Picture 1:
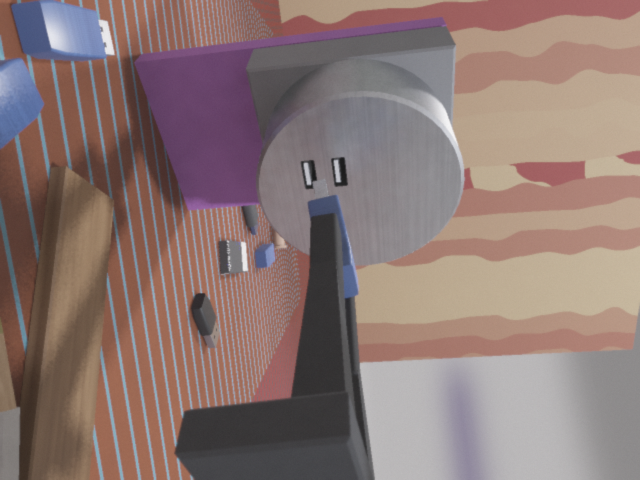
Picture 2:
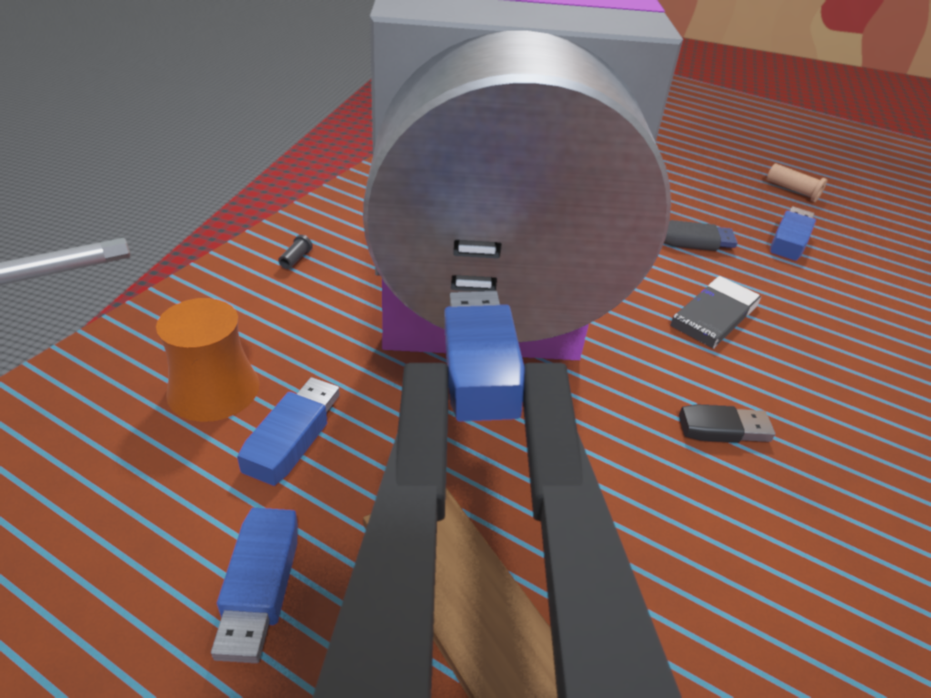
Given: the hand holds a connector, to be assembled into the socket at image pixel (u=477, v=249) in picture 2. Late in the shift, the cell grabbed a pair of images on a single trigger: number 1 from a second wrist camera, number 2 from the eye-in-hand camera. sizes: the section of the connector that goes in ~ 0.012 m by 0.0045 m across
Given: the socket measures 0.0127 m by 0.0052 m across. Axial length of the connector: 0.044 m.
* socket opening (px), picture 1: [339, 172]
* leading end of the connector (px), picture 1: [321, 193]
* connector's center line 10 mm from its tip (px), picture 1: [325, 210]
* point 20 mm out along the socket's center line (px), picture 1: [339, 203]
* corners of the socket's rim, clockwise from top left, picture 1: [330, 158], [344, 156], [348, 185], [334, 187]
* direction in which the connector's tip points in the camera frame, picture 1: [-0.12, -0.66, 0.74]
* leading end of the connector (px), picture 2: [473, 299]
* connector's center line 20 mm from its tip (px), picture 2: [479, 340]
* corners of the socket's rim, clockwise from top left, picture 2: [454, 239], [502, 242], [500, 258], [452, 255]
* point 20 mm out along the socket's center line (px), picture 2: [478, 294]
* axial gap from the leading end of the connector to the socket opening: 13.9 mm
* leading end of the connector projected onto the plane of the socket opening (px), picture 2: [473, 268]
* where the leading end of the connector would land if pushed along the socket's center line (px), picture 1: [323, 172]

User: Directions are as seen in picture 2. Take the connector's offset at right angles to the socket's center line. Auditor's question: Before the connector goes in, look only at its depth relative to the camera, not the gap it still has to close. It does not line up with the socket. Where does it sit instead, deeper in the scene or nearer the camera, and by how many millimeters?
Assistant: Deeper in the scene, 6.1 mm

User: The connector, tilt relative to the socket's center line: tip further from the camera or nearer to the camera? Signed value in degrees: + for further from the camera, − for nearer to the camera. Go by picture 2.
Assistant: 8

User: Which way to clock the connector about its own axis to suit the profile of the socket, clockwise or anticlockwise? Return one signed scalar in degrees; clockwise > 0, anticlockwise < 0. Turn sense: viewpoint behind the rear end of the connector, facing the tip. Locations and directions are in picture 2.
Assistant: 4

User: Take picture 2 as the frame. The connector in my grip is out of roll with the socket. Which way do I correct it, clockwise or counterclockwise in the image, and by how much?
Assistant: Clockwise, by 4°.

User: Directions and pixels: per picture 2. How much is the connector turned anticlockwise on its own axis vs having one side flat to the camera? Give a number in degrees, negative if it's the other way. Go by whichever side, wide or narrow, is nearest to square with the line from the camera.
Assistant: -8

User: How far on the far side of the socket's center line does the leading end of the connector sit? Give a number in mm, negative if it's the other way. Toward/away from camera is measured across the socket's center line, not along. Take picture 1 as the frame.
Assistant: 0.3

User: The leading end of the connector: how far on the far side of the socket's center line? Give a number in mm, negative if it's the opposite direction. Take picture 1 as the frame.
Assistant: 0.3
